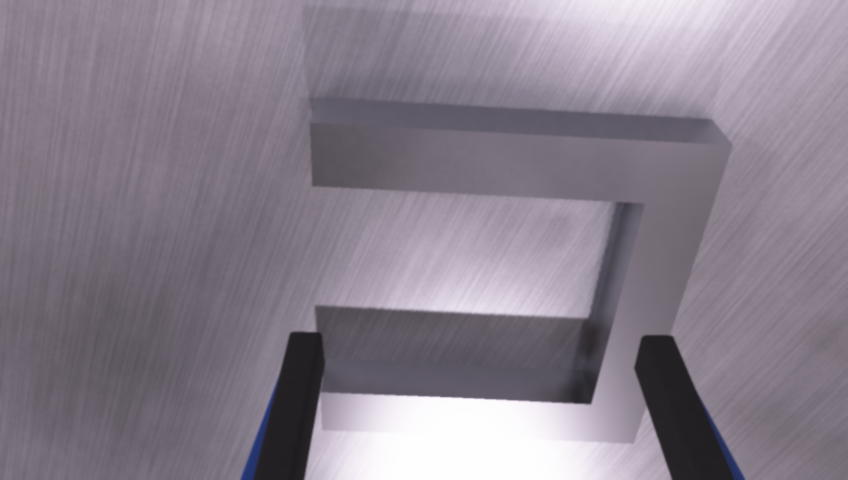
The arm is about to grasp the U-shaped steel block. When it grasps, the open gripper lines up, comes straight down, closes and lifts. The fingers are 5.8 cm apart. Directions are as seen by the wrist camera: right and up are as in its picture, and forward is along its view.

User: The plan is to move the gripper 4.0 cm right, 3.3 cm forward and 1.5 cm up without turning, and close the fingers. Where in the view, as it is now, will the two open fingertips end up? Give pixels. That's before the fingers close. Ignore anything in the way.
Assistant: [516, 260] and [765, 262]

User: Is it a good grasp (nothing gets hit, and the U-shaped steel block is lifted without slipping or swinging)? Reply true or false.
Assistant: true
